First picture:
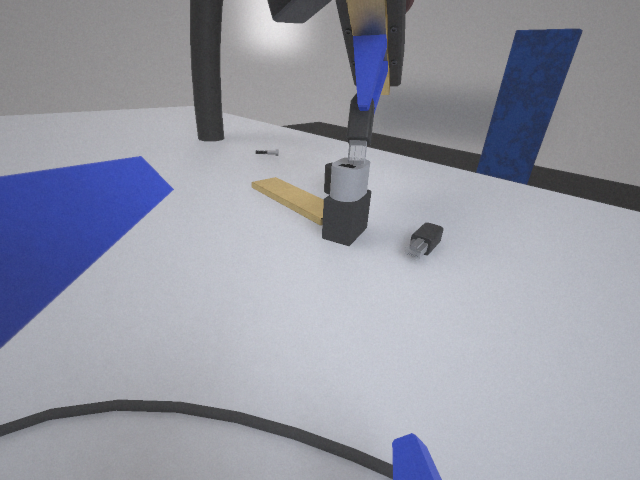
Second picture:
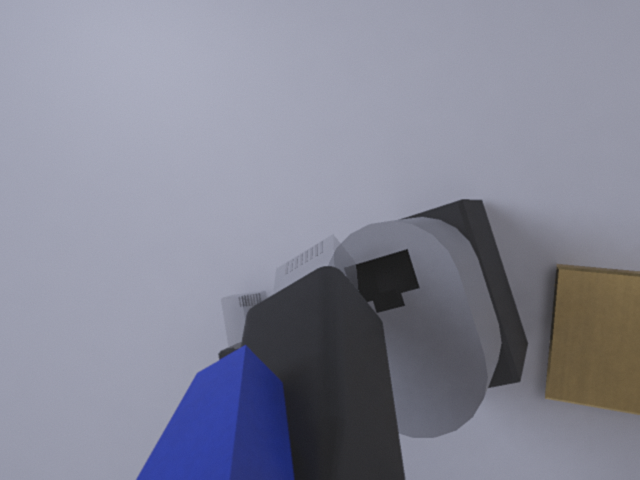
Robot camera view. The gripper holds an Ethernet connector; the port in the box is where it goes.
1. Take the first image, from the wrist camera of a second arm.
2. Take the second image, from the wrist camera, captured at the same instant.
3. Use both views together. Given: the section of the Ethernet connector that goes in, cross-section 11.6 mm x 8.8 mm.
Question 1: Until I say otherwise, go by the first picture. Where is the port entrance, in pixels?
[347, 166]

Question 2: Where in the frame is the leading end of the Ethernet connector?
[356, 162]

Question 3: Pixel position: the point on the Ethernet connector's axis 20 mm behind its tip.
[359, 134]

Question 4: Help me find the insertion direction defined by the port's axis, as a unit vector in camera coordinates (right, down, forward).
[-0.04, 0.88, 0.48]

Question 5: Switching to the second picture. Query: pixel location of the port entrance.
[381, 277]

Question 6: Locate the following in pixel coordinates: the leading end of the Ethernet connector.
[315, 264]

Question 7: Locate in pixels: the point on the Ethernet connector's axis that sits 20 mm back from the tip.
[314, 342]

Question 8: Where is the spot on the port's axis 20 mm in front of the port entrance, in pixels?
[340, 295]

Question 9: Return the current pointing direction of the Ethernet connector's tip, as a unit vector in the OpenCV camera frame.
[0.01, -0.50, 0.87]

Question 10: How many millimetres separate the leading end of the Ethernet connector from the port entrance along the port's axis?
5.3 mm

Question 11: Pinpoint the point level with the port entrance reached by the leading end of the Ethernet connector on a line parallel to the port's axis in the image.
[327, 261]

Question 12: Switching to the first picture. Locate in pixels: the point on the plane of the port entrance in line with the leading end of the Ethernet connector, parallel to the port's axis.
[355, 169]

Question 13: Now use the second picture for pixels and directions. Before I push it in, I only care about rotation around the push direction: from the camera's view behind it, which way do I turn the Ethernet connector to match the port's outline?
Clockwise

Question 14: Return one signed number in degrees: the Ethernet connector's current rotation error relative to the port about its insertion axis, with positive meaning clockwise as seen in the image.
-12

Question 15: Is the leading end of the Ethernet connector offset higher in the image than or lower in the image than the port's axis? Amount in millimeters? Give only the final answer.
Higher, 5.6 mm

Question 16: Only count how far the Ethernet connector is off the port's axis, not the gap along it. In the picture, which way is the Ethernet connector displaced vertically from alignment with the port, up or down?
Up

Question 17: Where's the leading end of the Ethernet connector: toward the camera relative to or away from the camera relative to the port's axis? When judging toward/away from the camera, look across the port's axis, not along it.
Away

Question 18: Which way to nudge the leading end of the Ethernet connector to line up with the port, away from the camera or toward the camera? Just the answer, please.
Toward

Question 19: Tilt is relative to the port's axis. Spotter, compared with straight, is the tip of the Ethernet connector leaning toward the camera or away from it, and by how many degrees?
Away from the camera, 11°

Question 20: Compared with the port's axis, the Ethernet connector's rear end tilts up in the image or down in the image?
Down

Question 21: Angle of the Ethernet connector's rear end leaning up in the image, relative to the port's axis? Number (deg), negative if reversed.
-32

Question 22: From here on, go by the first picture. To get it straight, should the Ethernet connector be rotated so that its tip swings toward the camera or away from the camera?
Away from the camera
